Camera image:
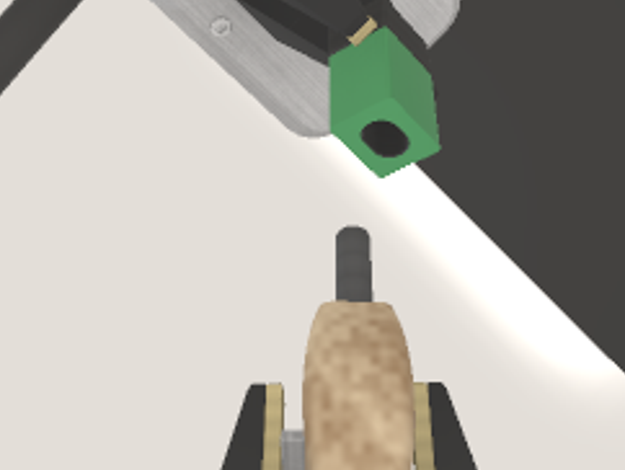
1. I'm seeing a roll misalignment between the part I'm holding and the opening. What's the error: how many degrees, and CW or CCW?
37° CW
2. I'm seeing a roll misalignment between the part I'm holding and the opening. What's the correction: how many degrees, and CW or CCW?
37° CCW
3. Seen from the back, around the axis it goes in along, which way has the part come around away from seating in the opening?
Clockwise
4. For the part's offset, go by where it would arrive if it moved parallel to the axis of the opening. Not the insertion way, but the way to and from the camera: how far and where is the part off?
11 mm too far from the camera
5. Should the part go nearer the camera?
Yes
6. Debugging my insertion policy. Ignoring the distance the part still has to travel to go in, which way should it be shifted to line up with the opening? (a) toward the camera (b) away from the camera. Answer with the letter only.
a
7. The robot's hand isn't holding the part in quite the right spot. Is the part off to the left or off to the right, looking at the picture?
It's off to the left.
